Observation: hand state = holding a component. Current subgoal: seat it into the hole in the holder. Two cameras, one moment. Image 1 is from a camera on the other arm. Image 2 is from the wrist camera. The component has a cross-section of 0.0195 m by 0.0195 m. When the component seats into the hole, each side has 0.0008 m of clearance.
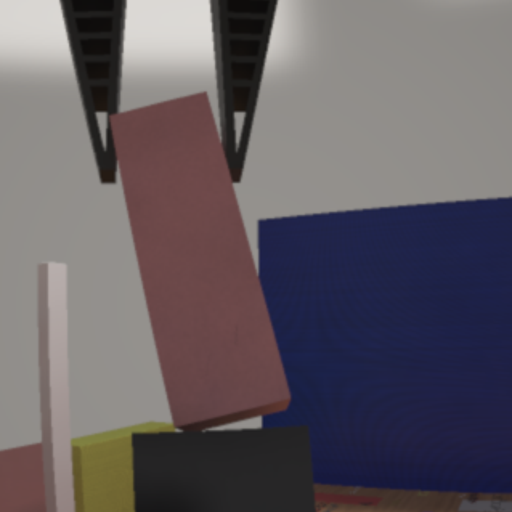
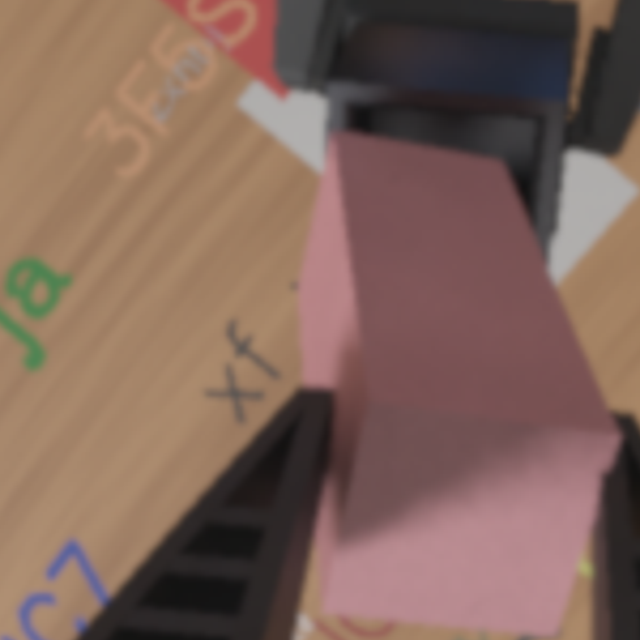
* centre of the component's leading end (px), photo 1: (235, 417)
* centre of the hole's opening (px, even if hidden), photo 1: (213, 441)
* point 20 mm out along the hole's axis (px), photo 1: (207, 331)
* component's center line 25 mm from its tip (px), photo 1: (202, 286)
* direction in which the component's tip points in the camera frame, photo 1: [0.24, 0.93, -0.27]
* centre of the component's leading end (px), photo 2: (398, 224)
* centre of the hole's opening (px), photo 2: (438, 200)
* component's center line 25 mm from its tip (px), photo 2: (420, 322)
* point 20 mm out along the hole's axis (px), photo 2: (423, 279)
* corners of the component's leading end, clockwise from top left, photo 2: (332, 130), (502, 160), (461, 314), (298, 288)
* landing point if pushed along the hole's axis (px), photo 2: (402, 209)
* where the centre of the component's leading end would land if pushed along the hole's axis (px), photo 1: (236, 441)

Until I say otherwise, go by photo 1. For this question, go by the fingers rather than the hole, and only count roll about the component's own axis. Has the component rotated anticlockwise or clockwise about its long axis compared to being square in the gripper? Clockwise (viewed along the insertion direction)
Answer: clockwise

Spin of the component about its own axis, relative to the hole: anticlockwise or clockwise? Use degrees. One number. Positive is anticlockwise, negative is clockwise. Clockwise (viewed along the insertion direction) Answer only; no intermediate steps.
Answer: -10

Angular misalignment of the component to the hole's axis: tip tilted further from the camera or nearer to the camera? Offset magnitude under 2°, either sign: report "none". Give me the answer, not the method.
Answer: further

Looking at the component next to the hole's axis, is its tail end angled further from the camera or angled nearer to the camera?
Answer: nearer

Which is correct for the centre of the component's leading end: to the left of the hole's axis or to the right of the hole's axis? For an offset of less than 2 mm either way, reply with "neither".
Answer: right

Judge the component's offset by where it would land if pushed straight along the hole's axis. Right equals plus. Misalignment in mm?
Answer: 4 mm

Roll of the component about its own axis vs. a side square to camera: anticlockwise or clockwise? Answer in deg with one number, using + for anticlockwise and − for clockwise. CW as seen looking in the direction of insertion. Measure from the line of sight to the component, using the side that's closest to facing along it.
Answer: -1

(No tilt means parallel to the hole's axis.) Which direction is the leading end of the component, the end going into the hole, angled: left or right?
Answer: right

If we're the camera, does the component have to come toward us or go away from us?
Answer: toward us
